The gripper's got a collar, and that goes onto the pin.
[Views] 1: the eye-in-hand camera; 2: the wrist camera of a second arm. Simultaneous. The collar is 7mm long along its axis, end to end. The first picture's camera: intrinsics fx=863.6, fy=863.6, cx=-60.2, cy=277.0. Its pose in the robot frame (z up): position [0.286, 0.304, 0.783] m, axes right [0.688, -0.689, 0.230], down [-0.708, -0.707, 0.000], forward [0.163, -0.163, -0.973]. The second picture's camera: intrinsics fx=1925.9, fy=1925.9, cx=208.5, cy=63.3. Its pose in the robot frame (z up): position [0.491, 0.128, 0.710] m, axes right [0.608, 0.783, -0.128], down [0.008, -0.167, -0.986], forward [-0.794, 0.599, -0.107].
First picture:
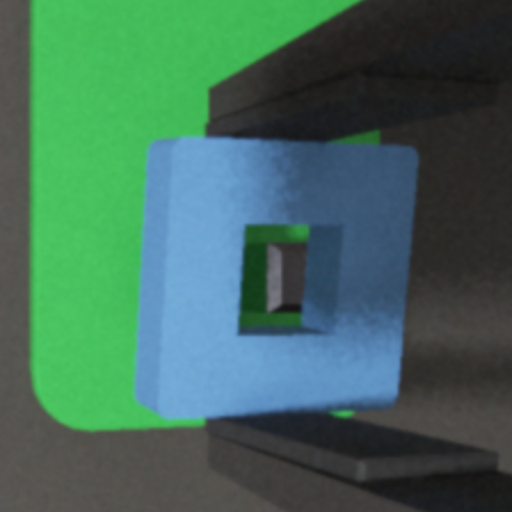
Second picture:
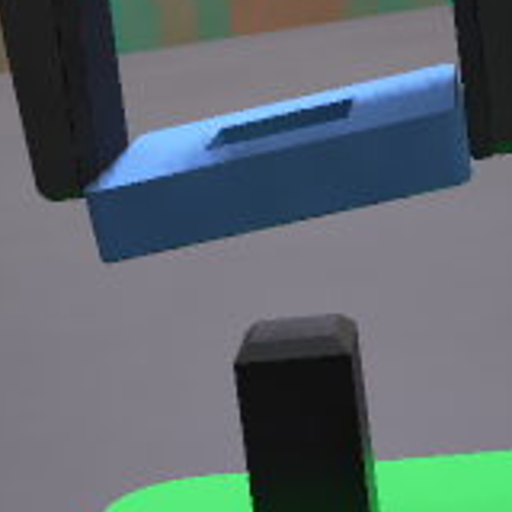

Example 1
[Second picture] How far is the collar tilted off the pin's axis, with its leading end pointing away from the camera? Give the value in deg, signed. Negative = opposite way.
-1

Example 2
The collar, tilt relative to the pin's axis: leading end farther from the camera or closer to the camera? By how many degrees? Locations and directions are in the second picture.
Closer, 1°

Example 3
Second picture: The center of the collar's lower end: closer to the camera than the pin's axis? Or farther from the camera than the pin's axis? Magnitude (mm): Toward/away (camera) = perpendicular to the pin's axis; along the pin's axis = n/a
Farther, 15 mm

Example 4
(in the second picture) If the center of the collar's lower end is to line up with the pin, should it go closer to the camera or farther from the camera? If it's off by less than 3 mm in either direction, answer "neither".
Closer

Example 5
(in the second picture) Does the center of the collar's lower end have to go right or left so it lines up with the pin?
Left

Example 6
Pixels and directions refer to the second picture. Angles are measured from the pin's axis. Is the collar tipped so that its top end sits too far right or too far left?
left

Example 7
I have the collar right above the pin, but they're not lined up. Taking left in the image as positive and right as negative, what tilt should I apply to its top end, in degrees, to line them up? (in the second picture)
-7°

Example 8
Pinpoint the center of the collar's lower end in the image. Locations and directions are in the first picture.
(259, 274)

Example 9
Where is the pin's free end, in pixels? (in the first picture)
(304, 277)

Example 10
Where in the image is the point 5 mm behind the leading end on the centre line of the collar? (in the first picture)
(280, 278)

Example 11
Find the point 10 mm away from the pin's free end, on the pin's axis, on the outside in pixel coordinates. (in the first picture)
(347, 277)

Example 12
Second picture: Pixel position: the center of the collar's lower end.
(298, 189)

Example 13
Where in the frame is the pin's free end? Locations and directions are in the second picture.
(294, 327)

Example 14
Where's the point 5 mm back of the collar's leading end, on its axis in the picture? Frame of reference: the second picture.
(286, 143)

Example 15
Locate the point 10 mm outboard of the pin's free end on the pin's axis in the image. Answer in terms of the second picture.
(281, 227)

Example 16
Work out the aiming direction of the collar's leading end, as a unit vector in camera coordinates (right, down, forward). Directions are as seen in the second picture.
[0.24, 0.97, 0.09]

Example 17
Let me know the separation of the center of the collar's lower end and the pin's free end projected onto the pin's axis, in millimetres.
11 mm

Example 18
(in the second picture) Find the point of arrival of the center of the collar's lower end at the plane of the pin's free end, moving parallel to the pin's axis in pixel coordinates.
(310, 290)

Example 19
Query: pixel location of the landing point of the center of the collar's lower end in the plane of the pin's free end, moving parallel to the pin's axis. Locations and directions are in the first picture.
(217, 274)
